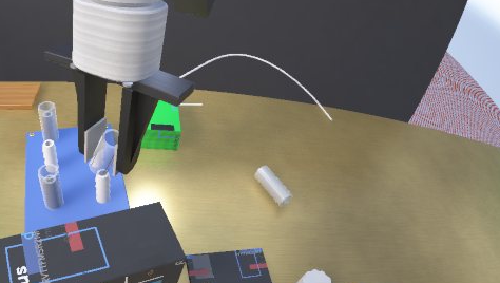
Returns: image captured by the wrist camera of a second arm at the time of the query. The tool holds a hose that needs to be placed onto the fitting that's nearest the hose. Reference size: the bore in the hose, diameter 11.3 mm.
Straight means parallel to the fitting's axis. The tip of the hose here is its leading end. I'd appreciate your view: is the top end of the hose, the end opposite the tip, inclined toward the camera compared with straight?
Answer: Yes

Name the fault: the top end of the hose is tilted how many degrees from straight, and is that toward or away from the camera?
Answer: 14 degrees toward the camera

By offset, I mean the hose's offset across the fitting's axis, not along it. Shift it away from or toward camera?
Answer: Toward

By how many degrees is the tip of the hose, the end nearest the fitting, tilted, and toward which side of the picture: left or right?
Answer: 15° to the left

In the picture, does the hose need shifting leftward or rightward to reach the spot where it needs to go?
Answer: It needs shifting rightward.

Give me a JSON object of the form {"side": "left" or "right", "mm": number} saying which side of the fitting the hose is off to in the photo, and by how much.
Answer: {"side": "left", "mm": 2.4}
